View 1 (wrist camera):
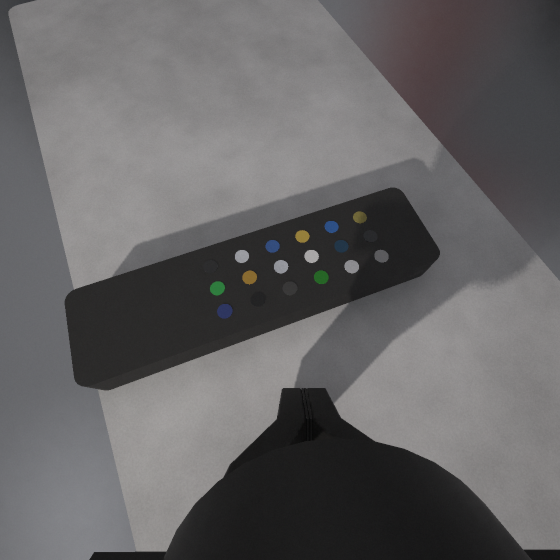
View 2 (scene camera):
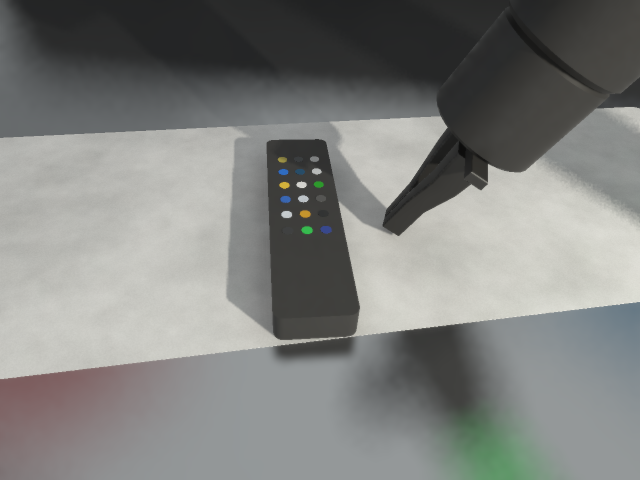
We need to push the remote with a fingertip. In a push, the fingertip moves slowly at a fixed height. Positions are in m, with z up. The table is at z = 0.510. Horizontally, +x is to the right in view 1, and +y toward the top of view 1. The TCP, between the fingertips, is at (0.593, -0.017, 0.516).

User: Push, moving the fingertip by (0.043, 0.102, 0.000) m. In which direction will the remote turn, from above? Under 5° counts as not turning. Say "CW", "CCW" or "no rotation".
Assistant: CCW
